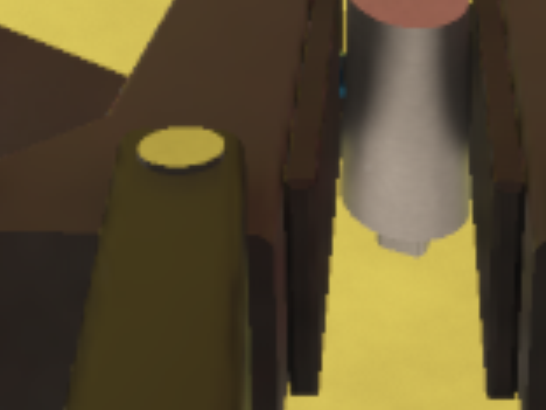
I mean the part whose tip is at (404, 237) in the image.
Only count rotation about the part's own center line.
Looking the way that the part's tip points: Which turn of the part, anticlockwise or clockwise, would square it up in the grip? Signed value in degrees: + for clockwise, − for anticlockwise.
-17
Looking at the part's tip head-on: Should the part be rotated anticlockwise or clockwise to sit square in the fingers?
Clockwise
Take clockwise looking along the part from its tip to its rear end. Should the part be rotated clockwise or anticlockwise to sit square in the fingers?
Clockwise
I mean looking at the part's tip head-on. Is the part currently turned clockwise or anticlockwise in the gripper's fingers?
Anticlockwise
